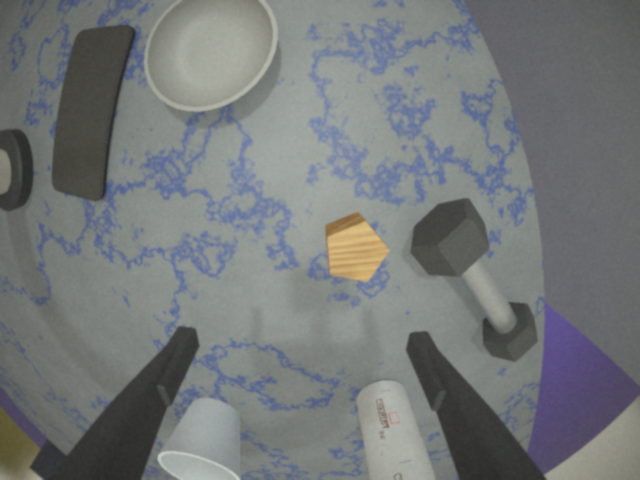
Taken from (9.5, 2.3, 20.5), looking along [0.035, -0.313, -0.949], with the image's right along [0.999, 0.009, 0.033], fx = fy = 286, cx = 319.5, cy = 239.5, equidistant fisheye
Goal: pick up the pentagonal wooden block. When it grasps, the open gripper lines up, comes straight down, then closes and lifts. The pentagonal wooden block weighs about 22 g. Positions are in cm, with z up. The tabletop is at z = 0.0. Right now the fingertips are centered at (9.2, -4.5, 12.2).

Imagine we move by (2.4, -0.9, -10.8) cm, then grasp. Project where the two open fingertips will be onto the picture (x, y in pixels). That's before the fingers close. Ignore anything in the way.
(284, 256) and (392, 258)

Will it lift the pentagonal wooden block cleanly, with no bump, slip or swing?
Yes

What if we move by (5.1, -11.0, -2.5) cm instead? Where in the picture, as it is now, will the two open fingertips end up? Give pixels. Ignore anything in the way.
(323, 440) and (435, 429)

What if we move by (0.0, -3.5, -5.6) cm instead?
(239, 328) and (371, 330)

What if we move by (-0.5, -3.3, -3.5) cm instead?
(222, 345) and (370, 349)

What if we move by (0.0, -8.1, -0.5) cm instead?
(235, 440) and (377, 442)

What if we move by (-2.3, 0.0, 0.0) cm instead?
(149, 331) and (349, 345)

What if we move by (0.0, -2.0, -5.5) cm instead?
(235, 307) and (374, 310)

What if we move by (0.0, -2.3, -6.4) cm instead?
(239, 304) and (371, 306)

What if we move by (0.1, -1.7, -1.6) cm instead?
(218, 345) and (392, 348)
